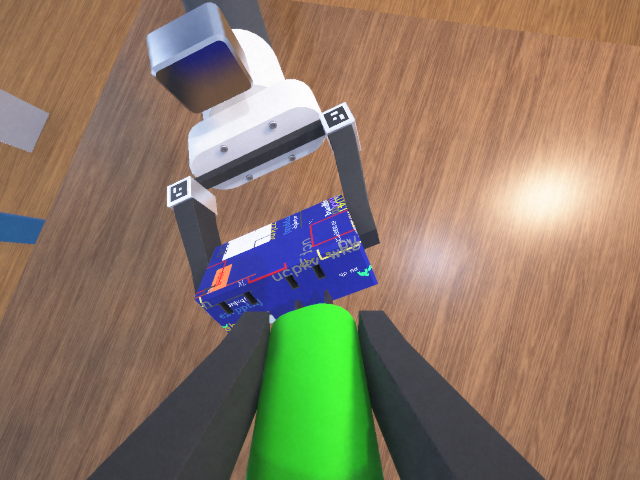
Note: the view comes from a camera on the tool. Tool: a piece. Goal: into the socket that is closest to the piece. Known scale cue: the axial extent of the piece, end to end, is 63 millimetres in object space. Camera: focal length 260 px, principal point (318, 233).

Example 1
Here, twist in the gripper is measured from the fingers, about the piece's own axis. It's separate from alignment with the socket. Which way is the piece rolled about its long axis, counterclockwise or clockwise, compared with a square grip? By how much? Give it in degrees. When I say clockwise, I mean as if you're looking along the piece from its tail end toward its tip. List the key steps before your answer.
Across its tip, its midline runs from (298, 304) to (330, 294)
Square in the fingers, that would run from (296, 299) to (331, 299)
So it's rolled about 23° counterclockwise
So: counterclockwise, 23°
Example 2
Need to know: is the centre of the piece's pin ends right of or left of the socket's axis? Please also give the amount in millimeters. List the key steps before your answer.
Tip at (314, 299), socket at (305, 277)
Gap along the axis ≈ 10.0 mm
Pushed straight in, it lands at (312, 282)
Its miss has a component of 6.1 px right
Scale that way ≈ 2.28 px/mm
Offset = 6.1 / 2.28 = 2.7 mm
So: right, 2.7 mm
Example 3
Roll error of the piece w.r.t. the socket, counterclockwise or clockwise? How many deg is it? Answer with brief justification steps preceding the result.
Across its tip, its midline runs from (298, 304) to (330, 294)
Matched to the socket, that would run from (298, 304) to (330, 294)
So it's rolled about 0°
So: 0°
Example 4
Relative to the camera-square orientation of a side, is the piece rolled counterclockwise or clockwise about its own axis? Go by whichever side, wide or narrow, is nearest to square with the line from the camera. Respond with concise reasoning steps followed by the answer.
Across its tip, its midline runs from (298, 304) to (330, 294)
Square to the camera, that would run from (296, 299) to (331, 299)
So it's rolled about 23° counterclockwise
So: counterclockwise
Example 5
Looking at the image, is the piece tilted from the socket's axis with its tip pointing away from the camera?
yes
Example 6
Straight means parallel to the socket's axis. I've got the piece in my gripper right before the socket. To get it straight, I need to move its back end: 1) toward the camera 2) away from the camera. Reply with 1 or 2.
2
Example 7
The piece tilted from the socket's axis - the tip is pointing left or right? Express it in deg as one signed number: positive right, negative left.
4
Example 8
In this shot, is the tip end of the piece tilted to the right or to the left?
It's tilted to the right.
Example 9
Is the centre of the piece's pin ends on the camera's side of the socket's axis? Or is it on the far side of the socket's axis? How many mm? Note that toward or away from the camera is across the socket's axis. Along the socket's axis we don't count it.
far side, 3.6 mm
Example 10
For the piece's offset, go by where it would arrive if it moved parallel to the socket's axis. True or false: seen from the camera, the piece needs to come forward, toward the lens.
True
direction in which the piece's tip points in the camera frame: [-0.02, -0.50, 0.86]
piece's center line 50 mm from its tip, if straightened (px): (330, 449)
